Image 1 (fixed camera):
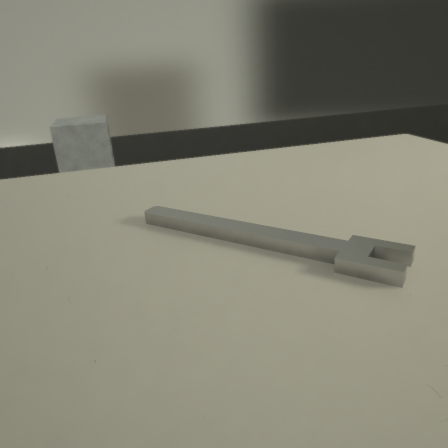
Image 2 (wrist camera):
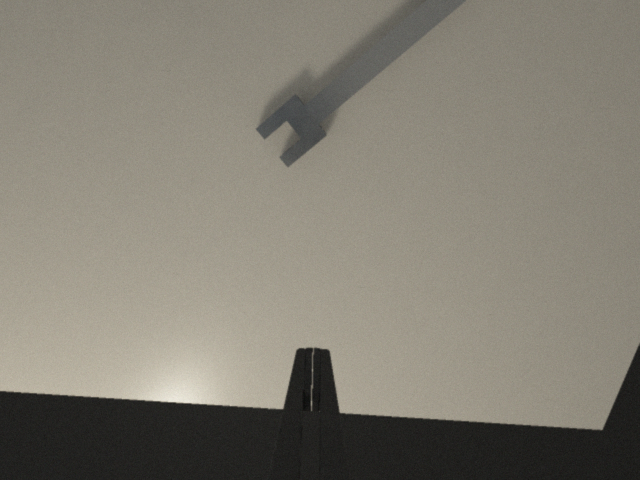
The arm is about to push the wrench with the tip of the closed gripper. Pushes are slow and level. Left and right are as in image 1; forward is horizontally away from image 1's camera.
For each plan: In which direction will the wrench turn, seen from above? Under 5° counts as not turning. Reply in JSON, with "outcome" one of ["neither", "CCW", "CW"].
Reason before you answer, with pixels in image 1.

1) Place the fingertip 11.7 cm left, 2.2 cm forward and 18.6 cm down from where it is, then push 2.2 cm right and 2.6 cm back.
Center of mass: (268, 237)
Path: (261, 225) to (296, 238)
Looking along the push, its line passes 1.2 cm left of the center of mass.
The fingertip meets that side 73° from head-on, so it slides along it, and the force ends up near the center of mass.
Answer: {"outcome": "neither"}
